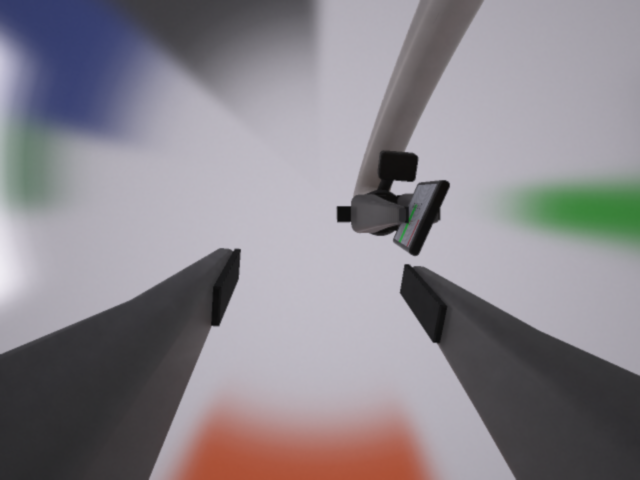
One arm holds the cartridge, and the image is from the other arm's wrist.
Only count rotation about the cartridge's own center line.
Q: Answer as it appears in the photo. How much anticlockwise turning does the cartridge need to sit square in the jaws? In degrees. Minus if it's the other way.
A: 24

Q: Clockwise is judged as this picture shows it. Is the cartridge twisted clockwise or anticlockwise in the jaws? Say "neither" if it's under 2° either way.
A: clockwise

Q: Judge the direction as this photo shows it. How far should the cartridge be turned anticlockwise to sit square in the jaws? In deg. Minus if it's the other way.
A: 24

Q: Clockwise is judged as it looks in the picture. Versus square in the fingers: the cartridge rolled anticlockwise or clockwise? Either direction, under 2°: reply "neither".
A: clockwise
